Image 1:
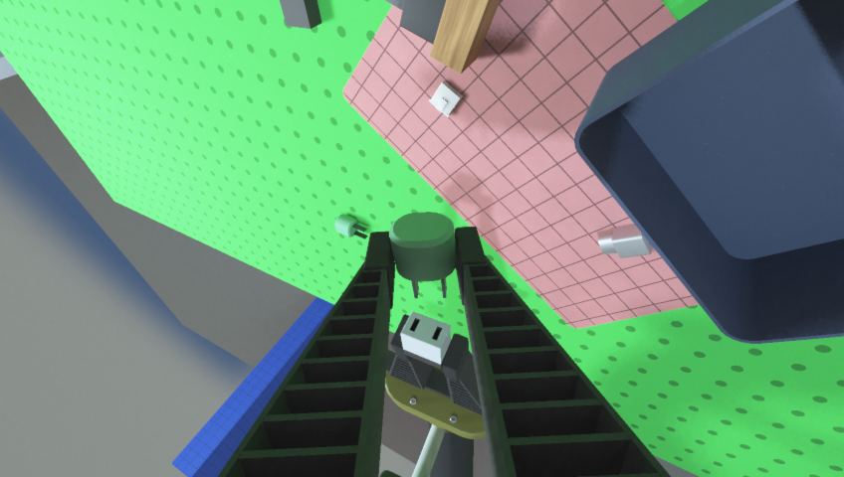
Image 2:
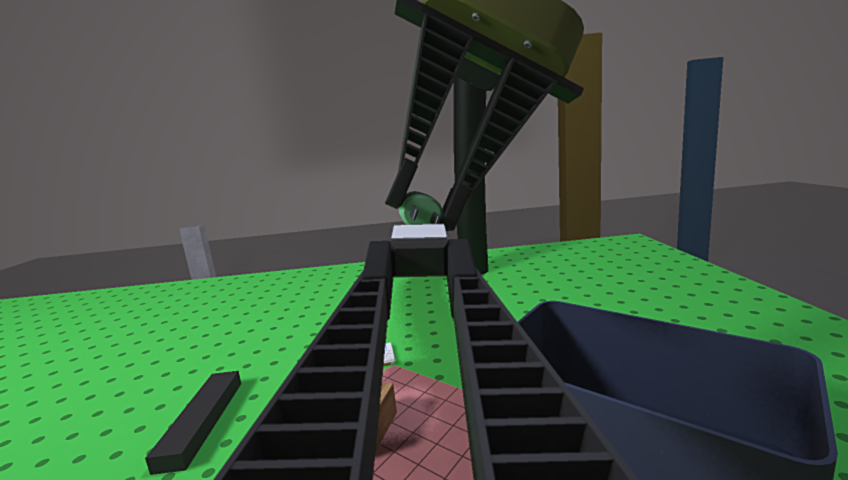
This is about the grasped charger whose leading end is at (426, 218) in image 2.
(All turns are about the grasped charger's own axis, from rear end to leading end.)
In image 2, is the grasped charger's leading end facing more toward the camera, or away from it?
Toward
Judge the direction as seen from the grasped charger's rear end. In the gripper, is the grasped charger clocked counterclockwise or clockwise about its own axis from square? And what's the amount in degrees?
Clockwise, 6°
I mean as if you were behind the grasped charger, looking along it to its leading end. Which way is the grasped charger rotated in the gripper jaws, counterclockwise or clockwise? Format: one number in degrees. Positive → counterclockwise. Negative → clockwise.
-6
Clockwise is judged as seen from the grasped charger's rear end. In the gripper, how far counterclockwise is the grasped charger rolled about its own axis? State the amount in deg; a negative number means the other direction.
-6
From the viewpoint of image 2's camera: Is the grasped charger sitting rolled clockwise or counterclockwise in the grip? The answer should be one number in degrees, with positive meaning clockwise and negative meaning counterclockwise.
-6
